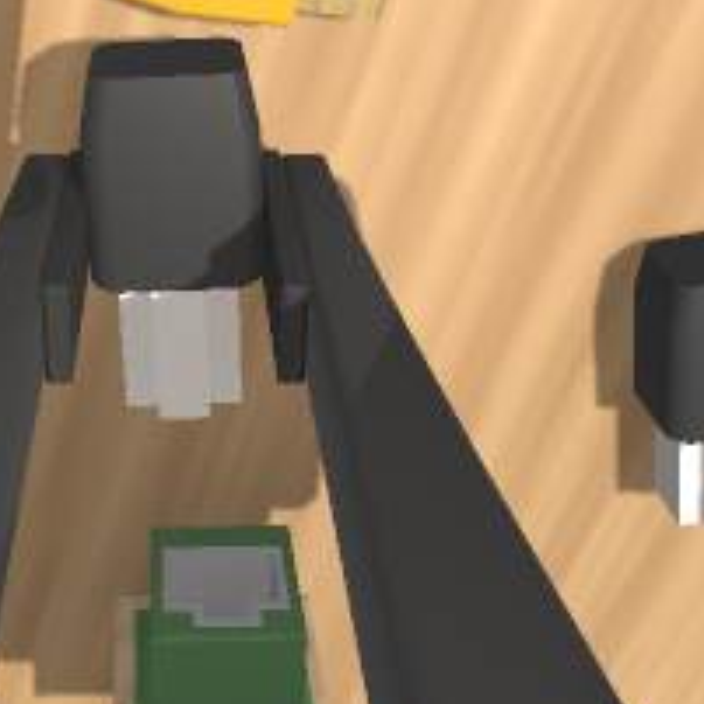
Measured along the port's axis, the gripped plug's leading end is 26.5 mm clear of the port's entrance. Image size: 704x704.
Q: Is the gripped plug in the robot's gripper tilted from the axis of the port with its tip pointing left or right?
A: right
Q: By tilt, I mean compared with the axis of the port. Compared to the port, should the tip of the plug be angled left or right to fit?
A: Left.
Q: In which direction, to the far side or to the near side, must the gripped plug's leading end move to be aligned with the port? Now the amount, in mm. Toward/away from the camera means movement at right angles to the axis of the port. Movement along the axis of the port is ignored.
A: far side, 0.3 mm
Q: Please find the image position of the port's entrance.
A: (223, 577)
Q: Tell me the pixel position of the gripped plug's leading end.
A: (184, 386)
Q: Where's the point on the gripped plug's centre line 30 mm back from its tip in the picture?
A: (169, 120)
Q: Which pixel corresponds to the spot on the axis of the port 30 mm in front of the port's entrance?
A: (229, 357)
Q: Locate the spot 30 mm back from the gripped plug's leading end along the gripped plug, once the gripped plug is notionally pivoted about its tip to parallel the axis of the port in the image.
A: (185, 121)
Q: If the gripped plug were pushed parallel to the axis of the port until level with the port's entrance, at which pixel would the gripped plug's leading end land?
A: (183, 578)
